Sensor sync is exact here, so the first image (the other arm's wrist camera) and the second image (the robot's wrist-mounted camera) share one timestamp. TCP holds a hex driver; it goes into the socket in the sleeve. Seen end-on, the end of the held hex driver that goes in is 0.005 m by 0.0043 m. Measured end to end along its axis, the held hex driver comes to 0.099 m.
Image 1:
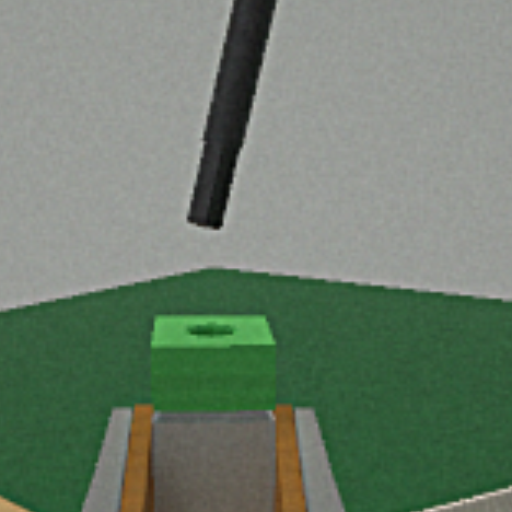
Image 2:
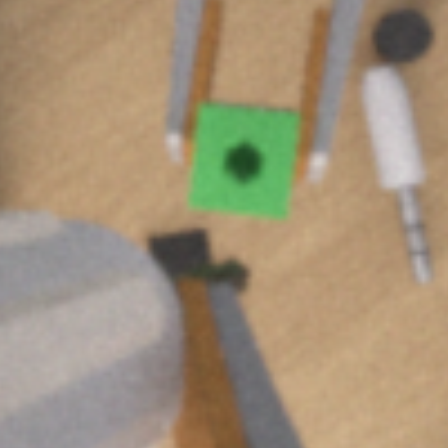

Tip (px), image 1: (203, 225)
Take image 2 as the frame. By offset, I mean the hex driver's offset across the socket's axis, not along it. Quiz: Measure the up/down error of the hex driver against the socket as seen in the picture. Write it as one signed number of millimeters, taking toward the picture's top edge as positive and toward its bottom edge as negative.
-13.3 mm
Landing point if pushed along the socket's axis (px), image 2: (235, 264)
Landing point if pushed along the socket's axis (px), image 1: (204, 305)
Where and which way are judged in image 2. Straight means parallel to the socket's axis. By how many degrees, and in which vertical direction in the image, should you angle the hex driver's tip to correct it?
2.1° up
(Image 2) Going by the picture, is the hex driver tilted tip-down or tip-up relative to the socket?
tip-down
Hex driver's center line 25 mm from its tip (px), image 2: (166, 304)
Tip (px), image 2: (232, 276)
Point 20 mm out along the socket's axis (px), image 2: (237, 174)
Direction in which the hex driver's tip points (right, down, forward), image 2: [0.44, -0.01, 0.90]
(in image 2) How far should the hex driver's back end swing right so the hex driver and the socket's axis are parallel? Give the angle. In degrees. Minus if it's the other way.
13.2
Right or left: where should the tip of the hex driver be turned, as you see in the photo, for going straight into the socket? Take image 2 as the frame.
left
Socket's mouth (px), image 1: (211, 330)
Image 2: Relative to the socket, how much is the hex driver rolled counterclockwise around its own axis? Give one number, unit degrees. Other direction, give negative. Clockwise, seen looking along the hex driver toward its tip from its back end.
-0.6
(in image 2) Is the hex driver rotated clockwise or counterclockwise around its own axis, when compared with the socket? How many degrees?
Clockwise, 0.6 deg
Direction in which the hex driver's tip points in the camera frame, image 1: [-0.22, 0.96, 0.17]
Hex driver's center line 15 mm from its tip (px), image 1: (231, 103)
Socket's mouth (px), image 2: (243, 161)
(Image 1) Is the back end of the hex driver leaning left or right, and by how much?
Right, 13.4°
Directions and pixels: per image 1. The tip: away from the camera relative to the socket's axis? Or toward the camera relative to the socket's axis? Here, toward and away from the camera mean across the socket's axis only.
Away
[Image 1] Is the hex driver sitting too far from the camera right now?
Yes
